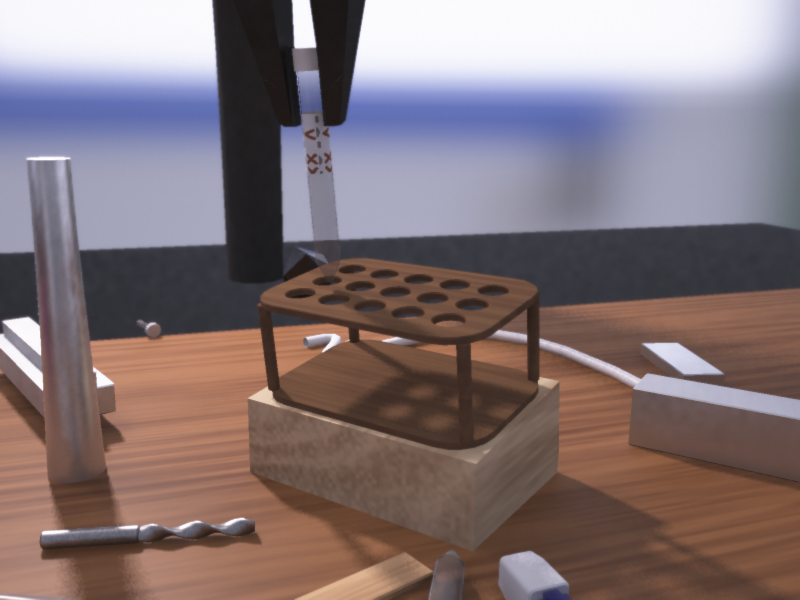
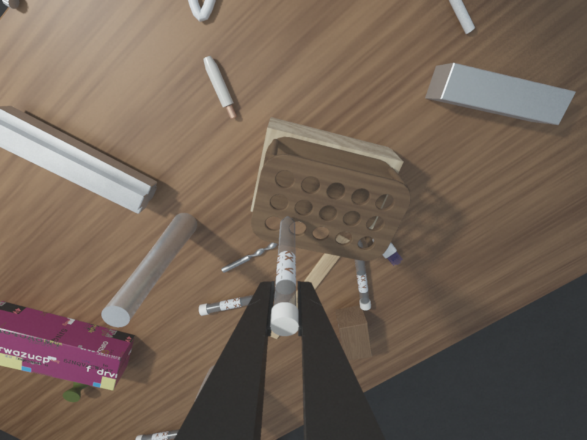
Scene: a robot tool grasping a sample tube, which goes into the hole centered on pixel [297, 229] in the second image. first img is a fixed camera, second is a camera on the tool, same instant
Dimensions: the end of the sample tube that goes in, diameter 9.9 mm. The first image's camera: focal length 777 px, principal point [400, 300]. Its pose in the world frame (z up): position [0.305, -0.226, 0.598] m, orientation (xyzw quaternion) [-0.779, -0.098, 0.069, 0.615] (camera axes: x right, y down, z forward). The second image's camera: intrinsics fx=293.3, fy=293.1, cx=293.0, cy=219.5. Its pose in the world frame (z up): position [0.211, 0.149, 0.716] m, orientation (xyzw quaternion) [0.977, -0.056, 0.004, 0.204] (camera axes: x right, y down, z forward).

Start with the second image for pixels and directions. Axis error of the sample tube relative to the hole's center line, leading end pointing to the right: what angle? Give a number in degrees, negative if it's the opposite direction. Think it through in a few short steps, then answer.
Leading end at [287, 217]
50 mm back along its center line: [286, 263]
If it were straight, that would be at [286, 263]
The difference has a component of 0.0 px to the left
At about 1.85 px/mm, that's 0.0 / 1.85 = 0.0 mm
Its tail end leans asin(0.0 / 50) = 0° that way
Answer: 0
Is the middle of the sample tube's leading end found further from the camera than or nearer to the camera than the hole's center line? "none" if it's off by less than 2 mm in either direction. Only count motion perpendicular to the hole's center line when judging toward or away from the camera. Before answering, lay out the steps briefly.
The second image: leading end at [287, 217], hole at [297, 229]
The first image: leading end at [330, 281], hole at [334, 299]
Let g be the gap along the axis, d the offset away from the second image's camera, and s the offset to the right in the second image
s ≈ -6.9 mm
In the second image it looks -8.2 mm out along the axis: 0.54 g + 0.84 d + 0.03 s = -8.2
In the first image it looks 7.4 mm out along the axis: 0.94 g - 0.3 d - 0.15 s = 7.4
Solving: g = 3.1 mm, d = -11.5 mm
Answer: nearer
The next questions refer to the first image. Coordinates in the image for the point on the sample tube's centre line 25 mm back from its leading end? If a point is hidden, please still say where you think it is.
[324, 222]
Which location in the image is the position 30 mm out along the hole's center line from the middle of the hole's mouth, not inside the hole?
[327, 225]
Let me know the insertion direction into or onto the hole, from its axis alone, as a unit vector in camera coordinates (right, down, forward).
[0.06, 0.94, 0.34]
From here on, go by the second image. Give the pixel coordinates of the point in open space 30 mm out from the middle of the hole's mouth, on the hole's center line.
[298, 254]
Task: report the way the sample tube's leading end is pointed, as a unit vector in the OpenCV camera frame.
[0.00, -0.51, 0.86]
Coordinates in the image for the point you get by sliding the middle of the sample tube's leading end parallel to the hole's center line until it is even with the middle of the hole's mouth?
[288, 215]
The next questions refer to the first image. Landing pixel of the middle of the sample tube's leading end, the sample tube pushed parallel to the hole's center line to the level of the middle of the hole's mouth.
[330, 288]
